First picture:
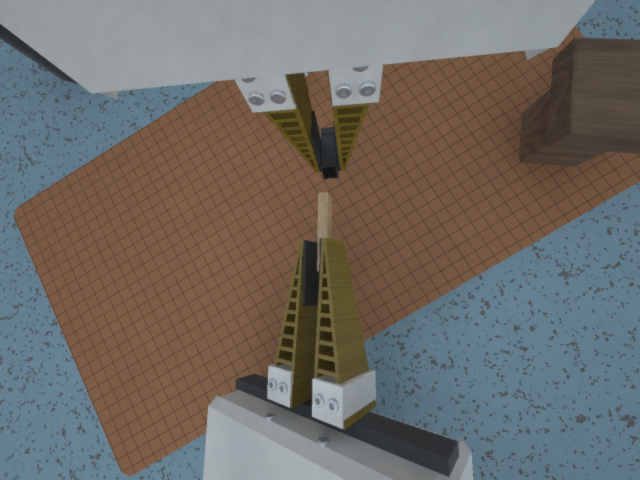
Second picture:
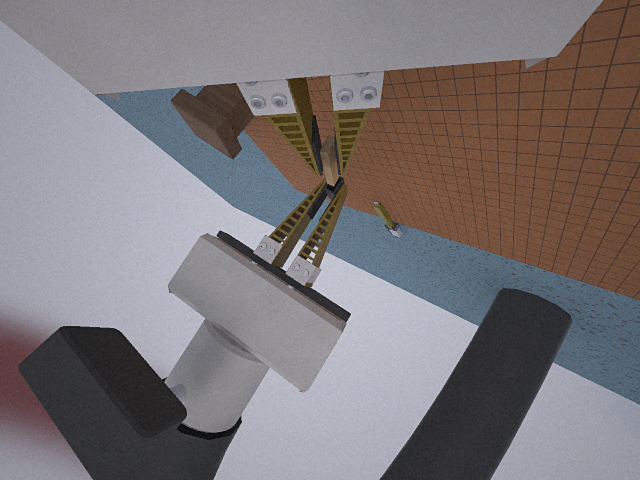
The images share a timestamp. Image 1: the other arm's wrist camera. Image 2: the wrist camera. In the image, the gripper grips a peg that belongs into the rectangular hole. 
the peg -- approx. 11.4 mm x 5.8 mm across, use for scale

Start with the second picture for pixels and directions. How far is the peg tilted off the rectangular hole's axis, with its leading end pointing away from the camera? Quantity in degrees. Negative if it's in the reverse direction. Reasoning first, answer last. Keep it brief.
Leading end at x=333, y=178
30 mm back along its center line: x=330, y=158
If it were straight, that would be at x=327, y=161
The difference has a component of 2.4 px away from the camera
At about 1.46 px/mm, that's 2.4 / 1.46 = 1.6 mm
Its tail end leans asin(1.6 / 30) = 3° that way, so its leading end points toward the camera
Answer: -3
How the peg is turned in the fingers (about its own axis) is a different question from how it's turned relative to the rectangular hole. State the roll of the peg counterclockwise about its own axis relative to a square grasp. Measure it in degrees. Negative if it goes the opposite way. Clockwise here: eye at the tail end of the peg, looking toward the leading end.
-26
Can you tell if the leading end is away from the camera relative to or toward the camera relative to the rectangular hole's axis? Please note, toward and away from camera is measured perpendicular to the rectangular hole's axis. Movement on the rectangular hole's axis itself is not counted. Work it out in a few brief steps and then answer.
The second picture: leading end at x=333, y=178, rectangular hole at x=333, y=183
The first picture: leading end at x=324, y=195, rectangular hole at x=329, y=172
Let g be the gap along the axis, d the offset away from the second picture's camera, and s the offset to the right in the second picture
s ≈ 1.4 mm
In the second picture it looks 3.1 mm out along the axis: 0.36 g + 0.93 d - 0.01 s = 3.1
In the first picture it looks 13.0 mm out along the axis: 0.88 g + 0.27 d + 0.4 s = 13.0
Solving: g = 14.9 mm, d = -2.4 mm
Answer: Toward
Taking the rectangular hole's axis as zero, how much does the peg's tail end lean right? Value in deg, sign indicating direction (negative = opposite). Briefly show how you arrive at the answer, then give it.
Leading end at x=333, y=178
30 mm back along its center line: x=330, y=158
If it were straight, that would be at x=327, y=161
The difference has a component of 3.7 px right
At about 1.59 px/mm, that's 3.7 / 1.59 = 2.3 mm
Its tail end leans asin(2.3 / 30) = 4° that way, so its leading end points left
Answer: +4
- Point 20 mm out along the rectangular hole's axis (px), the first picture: x=329, y=203
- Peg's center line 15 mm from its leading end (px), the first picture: x=324, y=219
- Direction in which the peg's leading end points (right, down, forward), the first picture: [0.01, -0.99, 0.16]
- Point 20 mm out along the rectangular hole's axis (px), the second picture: x=330, y=173
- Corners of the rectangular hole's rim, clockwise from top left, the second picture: x=333, y=174, x=341, y=178, x=333, y=192, x=325, y=188
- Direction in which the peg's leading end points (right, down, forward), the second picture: [0.12, 0.21, 0.97]
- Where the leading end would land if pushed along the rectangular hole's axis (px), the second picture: x=336, y=185
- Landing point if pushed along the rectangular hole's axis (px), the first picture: x=325, y=172
